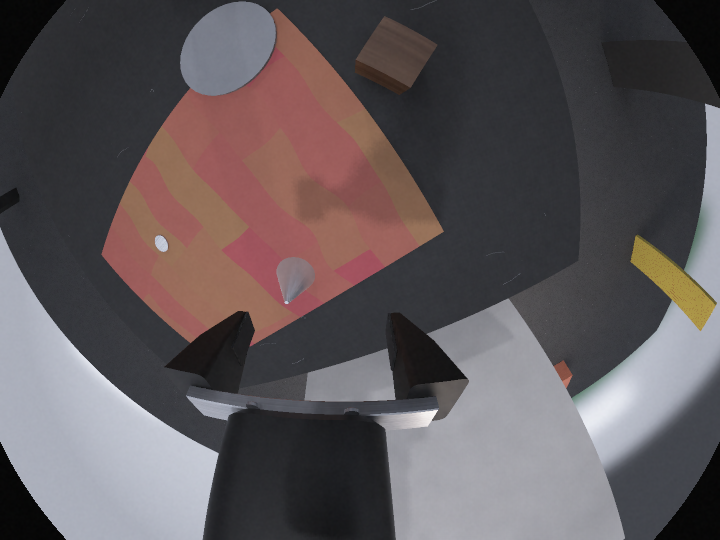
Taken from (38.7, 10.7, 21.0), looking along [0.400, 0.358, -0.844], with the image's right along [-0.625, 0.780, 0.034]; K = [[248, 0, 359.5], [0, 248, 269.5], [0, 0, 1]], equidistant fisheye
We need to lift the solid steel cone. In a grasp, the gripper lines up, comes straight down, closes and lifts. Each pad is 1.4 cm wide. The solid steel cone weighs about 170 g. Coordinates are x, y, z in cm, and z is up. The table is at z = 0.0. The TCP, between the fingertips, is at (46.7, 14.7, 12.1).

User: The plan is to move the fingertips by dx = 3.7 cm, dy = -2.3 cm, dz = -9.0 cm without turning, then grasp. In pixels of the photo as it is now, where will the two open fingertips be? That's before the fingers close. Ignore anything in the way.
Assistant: (245, 260) and (322, 259)

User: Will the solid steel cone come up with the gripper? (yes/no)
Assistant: no

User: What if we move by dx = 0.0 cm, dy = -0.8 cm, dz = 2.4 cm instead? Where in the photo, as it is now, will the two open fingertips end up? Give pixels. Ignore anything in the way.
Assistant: (223, 347) and (378, 353)

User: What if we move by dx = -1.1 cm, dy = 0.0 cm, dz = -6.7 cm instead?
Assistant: (287, 246) and (385, 246)

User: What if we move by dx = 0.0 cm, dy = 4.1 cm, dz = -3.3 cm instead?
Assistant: (321, 315) and (424, 313)

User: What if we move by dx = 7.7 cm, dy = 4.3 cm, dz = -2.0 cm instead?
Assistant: (272, 379) and (357, 381)
